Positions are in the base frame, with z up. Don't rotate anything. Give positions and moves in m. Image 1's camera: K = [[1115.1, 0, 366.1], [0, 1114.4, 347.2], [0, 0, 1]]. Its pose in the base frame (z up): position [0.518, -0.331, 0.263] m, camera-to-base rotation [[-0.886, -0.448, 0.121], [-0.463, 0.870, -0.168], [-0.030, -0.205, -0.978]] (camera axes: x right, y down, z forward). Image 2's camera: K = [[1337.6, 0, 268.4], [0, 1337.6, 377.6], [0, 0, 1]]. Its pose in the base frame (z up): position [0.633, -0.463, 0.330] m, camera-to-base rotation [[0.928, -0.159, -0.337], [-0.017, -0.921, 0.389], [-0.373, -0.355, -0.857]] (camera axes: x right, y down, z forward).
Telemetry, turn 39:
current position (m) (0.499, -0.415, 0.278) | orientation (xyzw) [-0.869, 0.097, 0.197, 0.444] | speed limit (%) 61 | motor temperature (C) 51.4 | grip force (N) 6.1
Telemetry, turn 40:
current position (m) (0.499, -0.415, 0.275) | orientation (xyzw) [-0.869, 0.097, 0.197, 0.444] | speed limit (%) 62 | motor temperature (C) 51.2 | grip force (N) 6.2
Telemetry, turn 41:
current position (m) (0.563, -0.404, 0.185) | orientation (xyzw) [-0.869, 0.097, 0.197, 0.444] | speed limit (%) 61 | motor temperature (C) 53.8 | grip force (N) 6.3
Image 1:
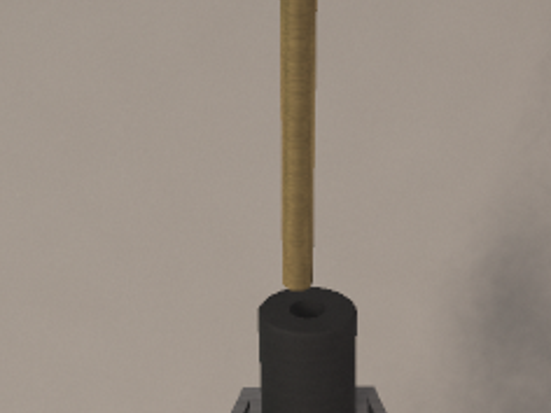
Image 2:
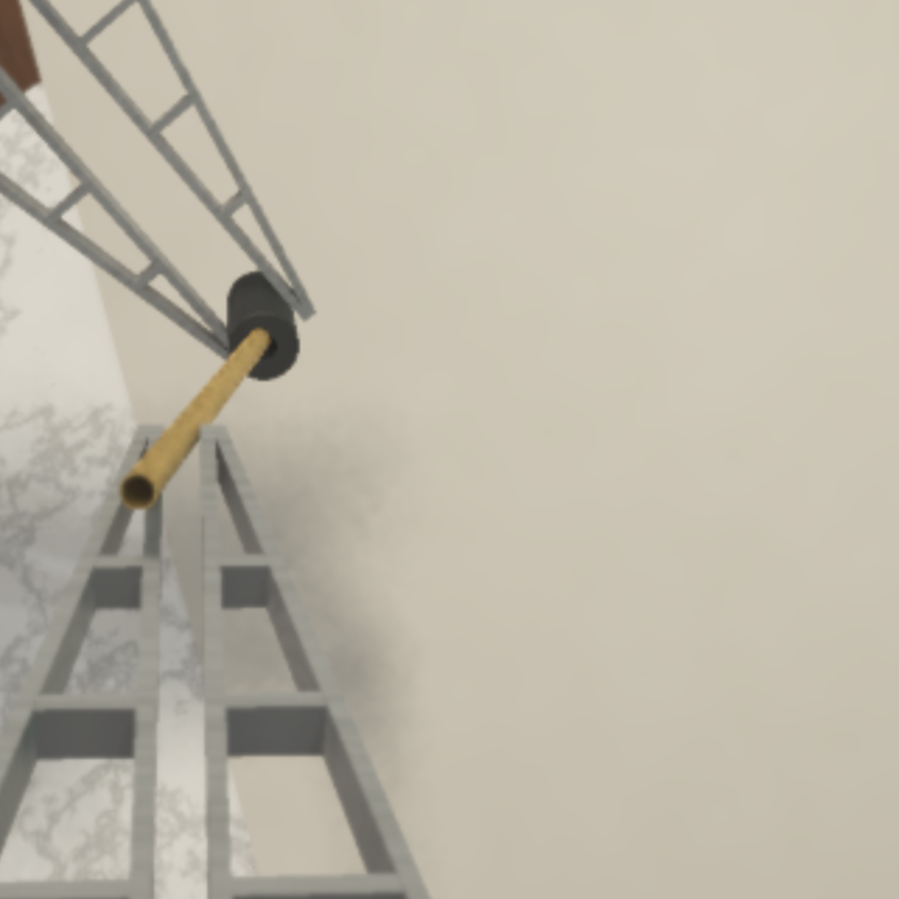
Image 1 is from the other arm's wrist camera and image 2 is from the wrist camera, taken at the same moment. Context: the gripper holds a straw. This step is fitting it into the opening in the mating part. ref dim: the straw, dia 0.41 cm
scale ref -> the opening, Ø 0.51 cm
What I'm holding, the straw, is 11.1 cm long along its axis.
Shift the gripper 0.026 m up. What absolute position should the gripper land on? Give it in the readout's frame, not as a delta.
(0.563, -0.404, 0.211)
